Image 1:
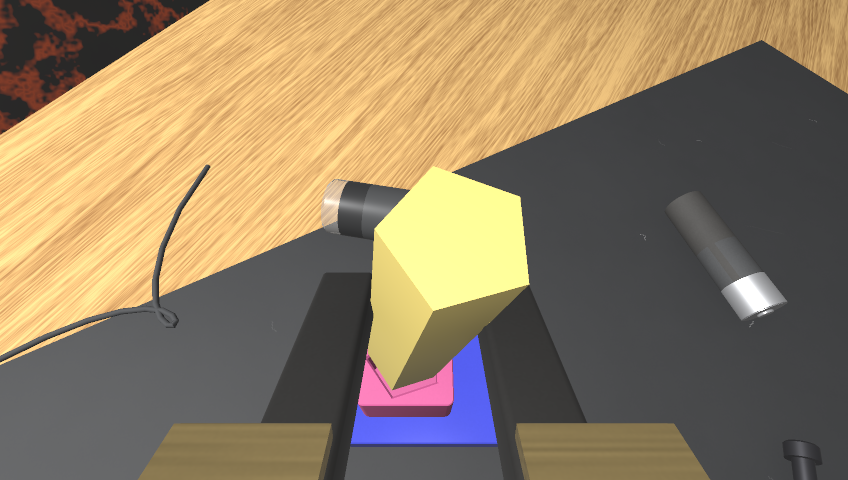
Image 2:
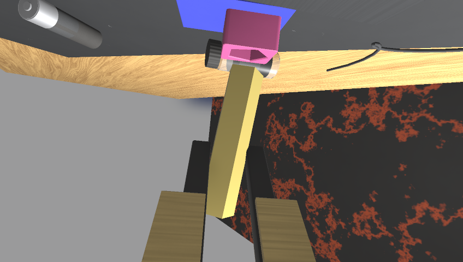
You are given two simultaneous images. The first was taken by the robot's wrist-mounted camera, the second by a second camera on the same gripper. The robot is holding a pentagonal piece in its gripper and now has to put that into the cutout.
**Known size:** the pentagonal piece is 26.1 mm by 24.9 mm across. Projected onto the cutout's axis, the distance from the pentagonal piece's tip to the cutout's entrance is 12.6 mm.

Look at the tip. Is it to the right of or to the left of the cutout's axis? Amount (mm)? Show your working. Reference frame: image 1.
Tip at (404, 354), cutout at (405, 358)
Gap along the axis ≈ 12.6 mm
Pushed straight in, it lands at (405, 363)
Its miss has a component of 1.0 px left
Scale that way ≈ 2.48 px/mm
Offset = 1.0 / 2.48 = 0.4 mm
Answer: 0.4 mm left
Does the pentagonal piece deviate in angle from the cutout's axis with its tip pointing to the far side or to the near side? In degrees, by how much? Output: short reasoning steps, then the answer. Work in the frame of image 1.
Tip at (404, 354)
50 mm back along its center line: (420, 319)
If it were straight, that would be at (397, 300)
The difference has a component of 21.4 px to the near side
At about 3.36 px/mm, that's 21.4 / 3.36 = 6.4 mm
Its rear end leans asin(6.4 / 50) = 7° that way, so its tip points to the far side
Answer: 7° to the far side
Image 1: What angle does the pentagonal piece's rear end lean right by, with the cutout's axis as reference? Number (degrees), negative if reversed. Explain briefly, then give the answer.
Tip at (404, 354)
50 mm back along its center line: (420, 319)
If it were straight, that would be at (397, 300)
The difference has a component of 19.8 px right
At about 3.61 px/mm, that's 19.8 / 3.61 = 5.5 mm
Its rear end leans asin(5.5 / 50) = 6° that way, so its tip points left
Answer: +6
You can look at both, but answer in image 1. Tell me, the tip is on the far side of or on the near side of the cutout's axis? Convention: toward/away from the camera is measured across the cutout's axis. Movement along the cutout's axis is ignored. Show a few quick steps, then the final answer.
Image 1: tip at (404, 354), cutout at (405, 358)
Image 2: tip at (245, 71), cutout at (246, 55)
Let g be the gap along the axis, d the offset away from image 1's camera, and s the offset to the right in image 1
s ≈ -0.4 mm
In image 1 it looks 1.6 mm out along the axis: 0.29 g + 0.96 d = 1.6
In image 2 it looks 11.4 mm out along the axis: 0.96 g + 0.28 d = 11.4
Solving: g = 12.5 mm, d = -2.1 mm
Answer: near side
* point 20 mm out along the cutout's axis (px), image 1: (404, 342)
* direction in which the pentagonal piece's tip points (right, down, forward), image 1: [-0.13, 0.43, 0.89]
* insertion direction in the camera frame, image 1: [0.00, 0.53, 0.85]
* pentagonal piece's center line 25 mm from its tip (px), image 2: (238, 104)
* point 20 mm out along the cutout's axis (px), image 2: (244, 82)
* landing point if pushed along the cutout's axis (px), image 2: (247, 54)
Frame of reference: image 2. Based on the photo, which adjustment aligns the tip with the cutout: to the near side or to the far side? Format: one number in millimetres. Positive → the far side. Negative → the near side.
+2.1
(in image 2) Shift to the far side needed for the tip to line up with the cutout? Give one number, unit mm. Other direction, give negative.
+2.1
